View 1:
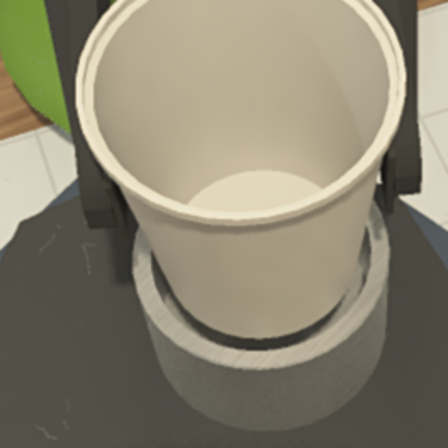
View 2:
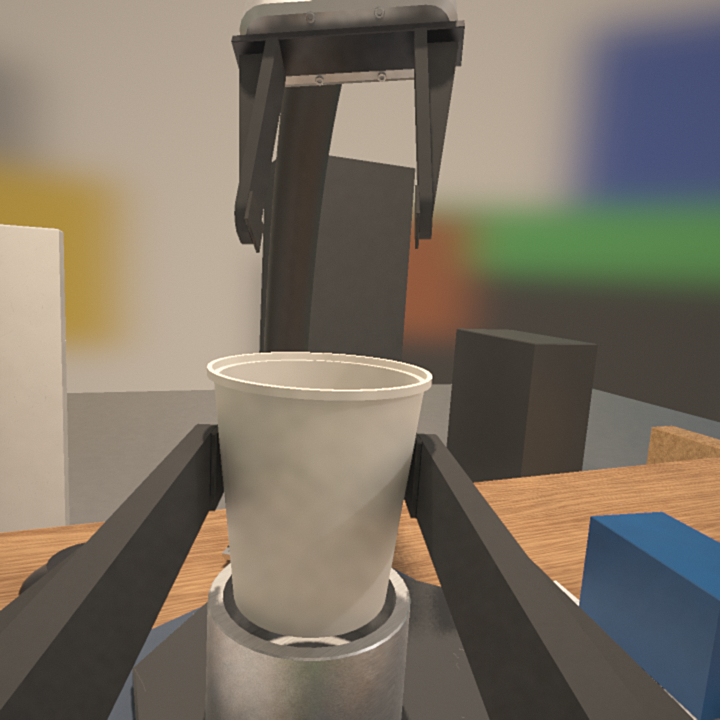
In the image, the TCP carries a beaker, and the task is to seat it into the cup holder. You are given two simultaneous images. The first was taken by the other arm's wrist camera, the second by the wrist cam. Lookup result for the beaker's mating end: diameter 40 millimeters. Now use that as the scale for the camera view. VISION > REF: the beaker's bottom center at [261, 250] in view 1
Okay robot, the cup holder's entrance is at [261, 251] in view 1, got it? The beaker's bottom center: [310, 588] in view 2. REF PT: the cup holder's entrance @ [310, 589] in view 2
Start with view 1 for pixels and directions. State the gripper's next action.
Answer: It's lined up and straight, so push it straight in.
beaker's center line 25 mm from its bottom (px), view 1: [253, 186]
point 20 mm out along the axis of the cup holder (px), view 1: [254, 200]
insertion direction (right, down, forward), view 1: [0.01, 0.49, 0.87]
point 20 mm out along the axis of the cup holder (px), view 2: [314, 518]
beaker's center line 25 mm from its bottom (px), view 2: [314, 499]
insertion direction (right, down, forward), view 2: [-0.06, 0.99, 0.15]
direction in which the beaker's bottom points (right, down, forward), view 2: [-0.05, 0.99, 0.14]
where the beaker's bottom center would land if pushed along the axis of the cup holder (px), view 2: [310, 589]
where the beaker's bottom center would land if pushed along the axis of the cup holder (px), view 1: [261, 251]
